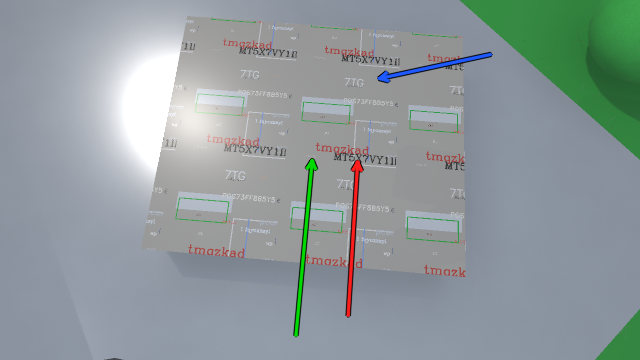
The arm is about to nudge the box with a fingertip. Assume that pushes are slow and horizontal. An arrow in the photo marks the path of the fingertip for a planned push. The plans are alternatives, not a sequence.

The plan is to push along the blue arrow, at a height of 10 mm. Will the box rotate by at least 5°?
Yes

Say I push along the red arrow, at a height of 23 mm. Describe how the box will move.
It slides, and turns counterclockwise by about 15° (seen from above).

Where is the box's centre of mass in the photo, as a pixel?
(314, 143)
